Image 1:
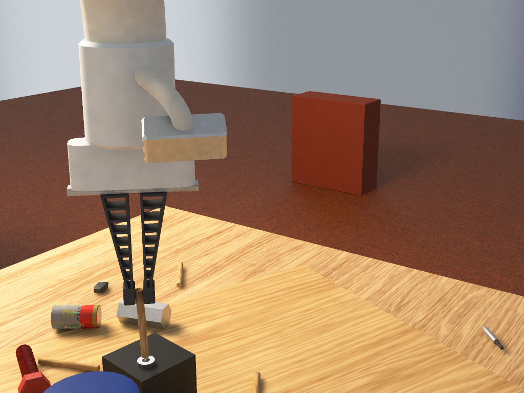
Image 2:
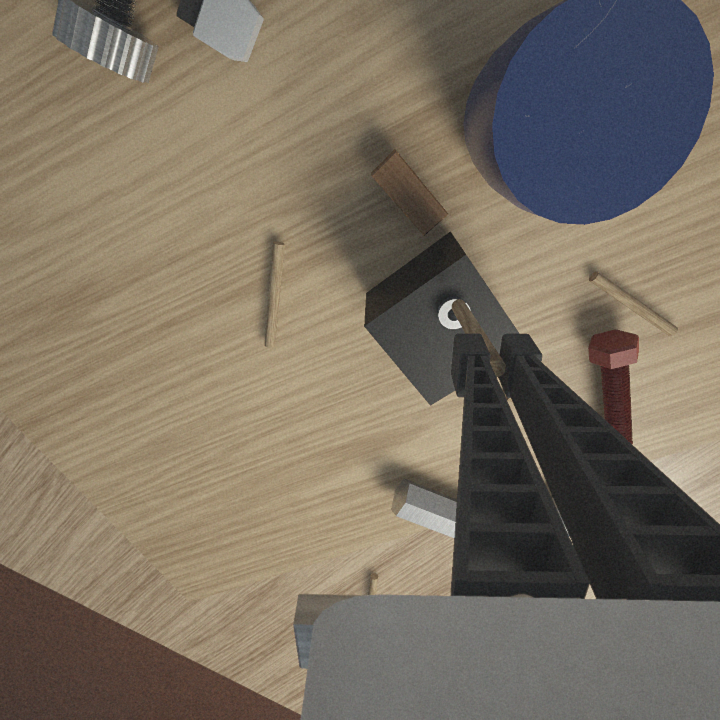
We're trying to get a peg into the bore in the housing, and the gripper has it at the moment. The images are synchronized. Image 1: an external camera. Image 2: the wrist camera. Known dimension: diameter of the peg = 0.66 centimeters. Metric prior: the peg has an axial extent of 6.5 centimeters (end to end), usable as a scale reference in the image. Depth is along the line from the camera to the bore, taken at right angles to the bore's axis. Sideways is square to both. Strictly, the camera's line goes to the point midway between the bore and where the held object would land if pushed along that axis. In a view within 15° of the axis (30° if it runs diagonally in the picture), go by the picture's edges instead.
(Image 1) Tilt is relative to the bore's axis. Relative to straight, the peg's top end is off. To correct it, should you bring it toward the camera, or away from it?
away

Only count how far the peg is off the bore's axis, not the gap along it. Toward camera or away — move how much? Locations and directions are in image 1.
7.4 mm away from the camera.

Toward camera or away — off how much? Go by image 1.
7.4 mm toward the camera.

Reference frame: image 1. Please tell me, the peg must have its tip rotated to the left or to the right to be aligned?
To the left.

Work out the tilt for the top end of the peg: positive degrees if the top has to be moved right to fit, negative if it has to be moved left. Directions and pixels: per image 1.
+2°
